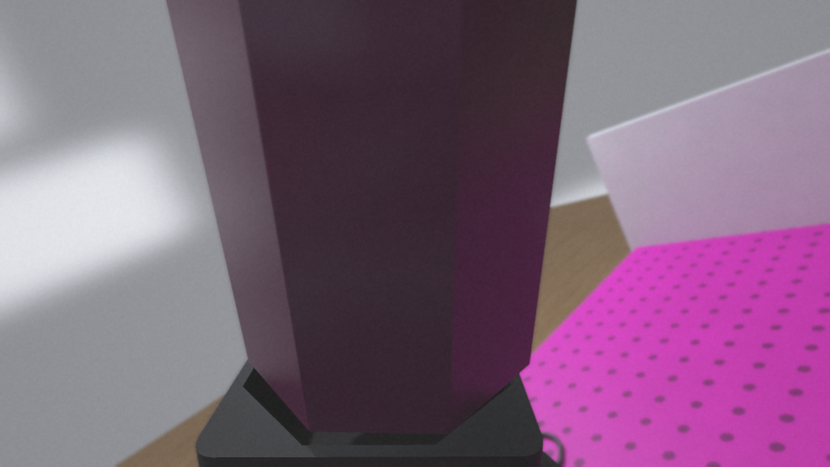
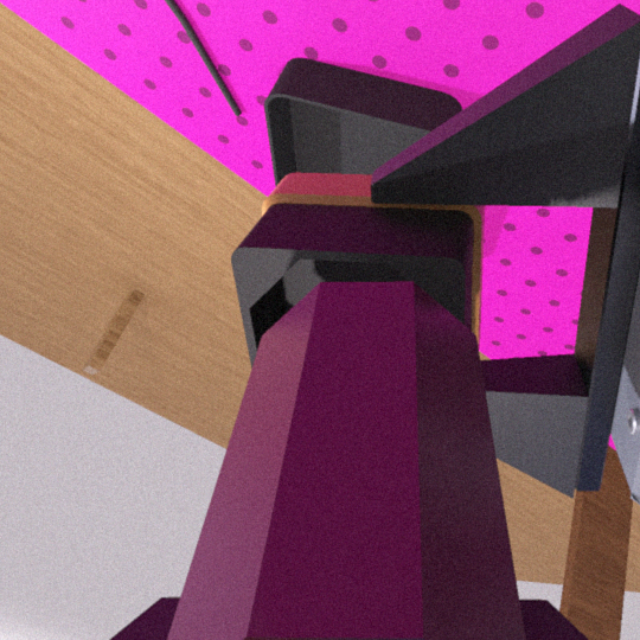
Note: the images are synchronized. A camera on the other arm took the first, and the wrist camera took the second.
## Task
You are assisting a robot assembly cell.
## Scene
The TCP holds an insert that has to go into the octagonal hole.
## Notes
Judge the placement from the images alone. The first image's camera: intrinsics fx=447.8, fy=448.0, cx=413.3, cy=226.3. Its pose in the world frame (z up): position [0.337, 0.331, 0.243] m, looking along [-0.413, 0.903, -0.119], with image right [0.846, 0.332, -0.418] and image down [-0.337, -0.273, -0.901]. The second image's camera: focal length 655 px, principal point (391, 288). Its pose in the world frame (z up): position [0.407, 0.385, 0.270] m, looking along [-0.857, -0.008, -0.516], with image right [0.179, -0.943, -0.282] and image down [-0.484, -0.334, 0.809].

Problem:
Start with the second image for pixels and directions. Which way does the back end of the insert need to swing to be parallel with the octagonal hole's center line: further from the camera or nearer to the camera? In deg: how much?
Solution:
further, 3 degrees
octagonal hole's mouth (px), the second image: (352, 350)
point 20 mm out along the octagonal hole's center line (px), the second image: (323, 425)
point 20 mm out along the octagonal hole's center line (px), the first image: (376, 232)
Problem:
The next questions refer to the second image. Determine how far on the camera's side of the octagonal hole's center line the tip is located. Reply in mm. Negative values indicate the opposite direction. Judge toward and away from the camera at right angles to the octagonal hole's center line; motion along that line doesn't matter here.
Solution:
4
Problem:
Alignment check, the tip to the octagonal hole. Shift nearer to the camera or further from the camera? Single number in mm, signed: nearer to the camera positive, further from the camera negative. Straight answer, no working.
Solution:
-4
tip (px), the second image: (370, 370)
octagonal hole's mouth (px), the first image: (380, 354)
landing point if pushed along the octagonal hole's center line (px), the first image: (393, 374)
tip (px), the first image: (391, 325)
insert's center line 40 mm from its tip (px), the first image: (378, 6)
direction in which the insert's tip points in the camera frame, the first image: [0.01, 0.90, 0.44]
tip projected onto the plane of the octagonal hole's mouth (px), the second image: (379, 342)
